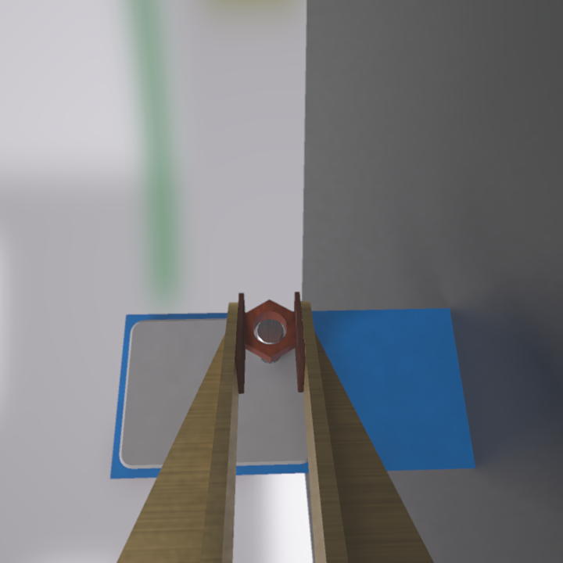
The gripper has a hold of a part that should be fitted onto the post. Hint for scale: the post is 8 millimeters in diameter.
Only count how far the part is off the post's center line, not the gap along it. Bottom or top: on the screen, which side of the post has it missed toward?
bottom
